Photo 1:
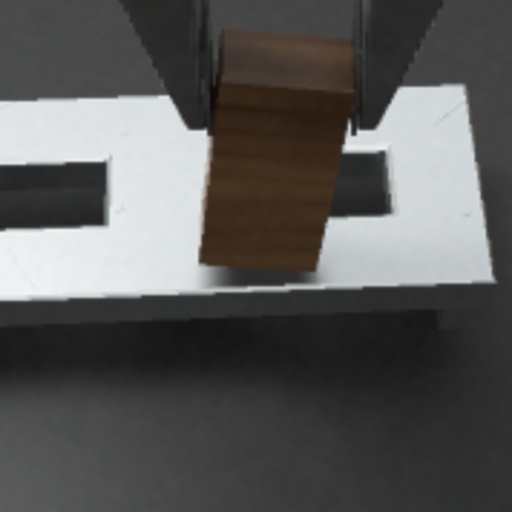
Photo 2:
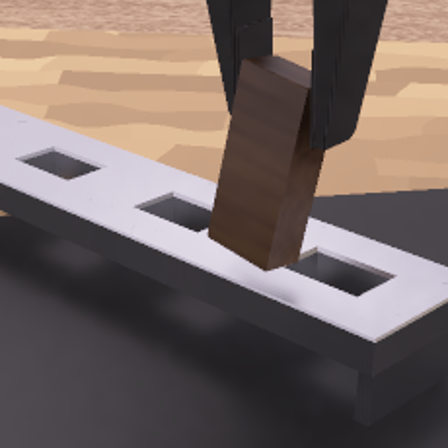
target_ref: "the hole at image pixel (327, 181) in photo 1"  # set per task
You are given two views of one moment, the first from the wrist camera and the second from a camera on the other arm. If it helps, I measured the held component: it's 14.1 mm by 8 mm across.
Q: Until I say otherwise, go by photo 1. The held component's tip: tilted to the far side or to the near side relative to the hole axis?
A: Near side
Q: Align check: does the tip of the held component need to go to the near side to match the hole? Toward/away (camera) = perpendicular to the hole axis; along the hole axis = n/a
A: No
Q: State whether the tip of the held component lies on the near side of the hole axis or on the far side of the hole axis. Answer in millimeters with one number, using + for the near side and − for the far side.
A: 12
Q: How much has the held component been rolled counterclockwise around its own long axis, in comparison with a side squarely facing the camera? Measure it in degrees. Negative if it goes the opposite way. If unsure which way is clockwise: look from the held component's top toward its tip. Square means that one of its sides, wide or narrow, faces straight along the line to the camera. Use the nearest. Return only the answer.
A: 7.1
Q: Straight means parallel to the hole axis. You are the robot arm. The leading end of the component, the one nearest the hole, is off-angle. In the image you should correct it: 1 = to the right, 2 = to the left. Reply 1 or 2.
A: 1
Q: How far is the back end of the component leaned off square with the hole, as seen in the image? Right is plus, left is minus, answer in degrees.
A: 6.6°
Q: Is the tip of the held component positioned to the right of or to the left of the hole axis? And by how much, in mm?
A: 9 mm left
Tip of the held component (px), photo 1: (257, 243)
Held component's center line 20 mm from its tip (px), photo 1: (275, 131)
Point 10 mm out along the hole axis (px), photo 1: (329, 135)
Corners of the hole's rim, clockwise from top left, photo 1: (263, 152), (386, 147), (393, 211), (266, 216)
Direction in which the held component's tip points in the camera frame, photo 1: [-0.12, 0.65, 0.75]
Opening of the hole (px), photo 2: (336, 270)
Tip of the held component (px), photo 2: (251, 250)
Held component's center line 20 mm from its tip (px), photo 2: (276, 139)
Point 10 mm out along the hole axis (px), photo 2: (341, 216)
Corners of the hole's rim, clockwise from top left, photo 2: (282, 264), (318, 248), (391, 276), (356, 294)
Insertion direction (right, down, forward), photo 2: [0.00, 0.86, 0.51]
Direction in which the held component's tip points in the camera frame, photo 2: [-0.16, 0.84, 0.52]
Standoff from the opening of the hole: 4 mm
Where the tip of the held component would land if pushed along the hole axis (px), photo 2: (250, 274)
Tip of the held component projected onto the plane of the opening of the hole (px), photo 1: (257, 262)
